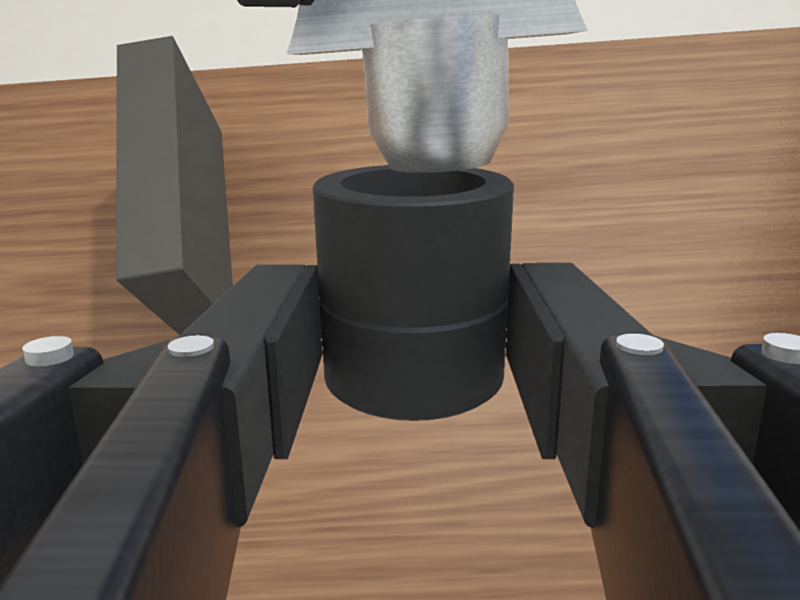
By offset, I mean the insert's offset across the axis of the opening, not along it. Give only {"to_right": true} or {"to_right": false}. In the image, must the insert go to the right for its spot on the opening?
{"to_right": false}
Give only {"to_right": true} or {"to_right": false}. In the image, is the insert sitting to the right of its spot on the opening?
{"to_right": true}
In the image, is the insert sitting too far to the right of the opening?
Yes
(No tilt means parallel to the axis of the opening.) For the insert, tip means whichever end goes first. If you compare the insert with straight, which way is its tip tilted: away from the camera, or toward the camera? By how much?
Toward the camera, 2 degrees
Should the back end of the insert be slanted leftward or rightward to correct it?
It should be slanted rightward.
